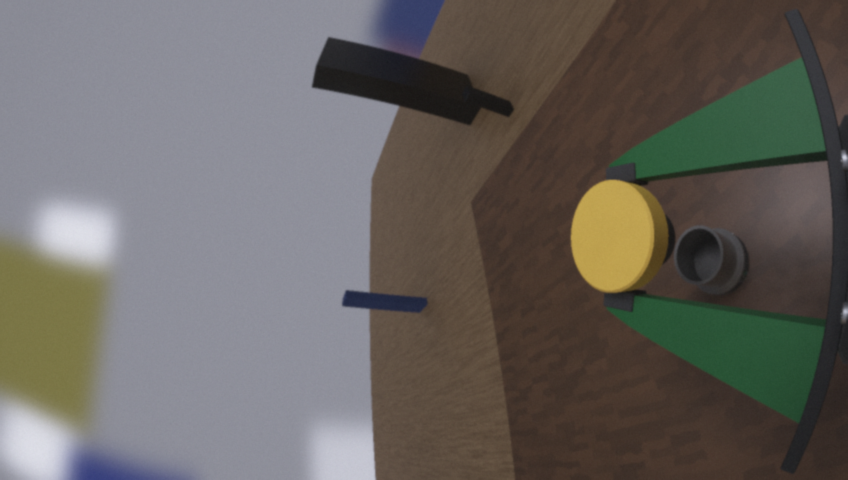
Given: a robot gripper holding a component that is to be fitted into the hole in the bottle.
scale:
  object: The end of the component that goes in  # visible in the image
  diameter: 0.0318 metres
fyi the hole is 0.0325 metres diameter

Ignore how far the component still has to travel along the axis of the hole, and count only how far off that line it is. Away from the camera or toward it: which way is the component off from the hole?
toward
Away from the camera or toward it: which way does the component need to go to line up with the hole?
away
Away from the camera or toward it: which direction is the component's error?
Toward the camera.
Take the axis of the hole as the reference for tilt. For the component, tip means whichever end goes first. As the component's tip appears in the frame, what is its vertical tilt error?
Tip tilted up
